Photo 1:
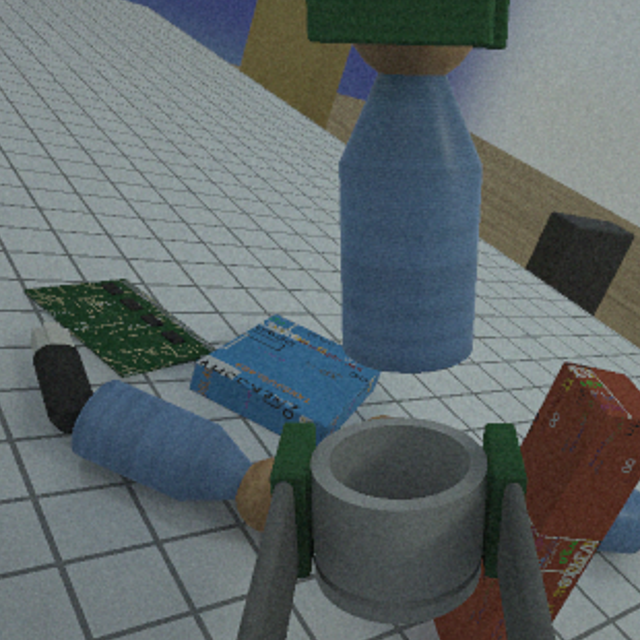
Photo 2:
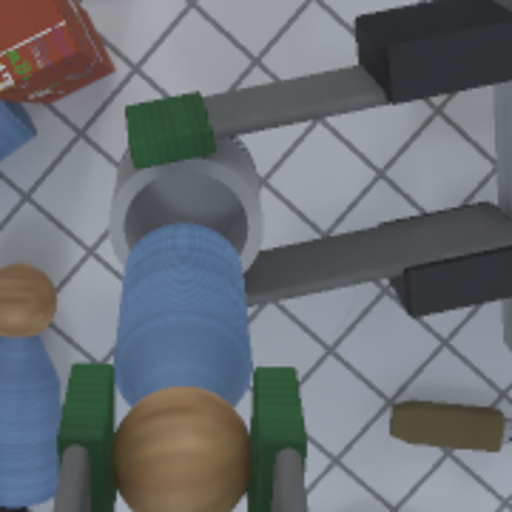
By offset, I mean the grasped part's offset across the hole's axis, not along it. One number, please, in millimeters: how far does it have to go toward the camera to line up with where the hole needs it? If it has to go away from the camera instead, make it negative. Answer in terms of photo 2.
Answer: -1 mm
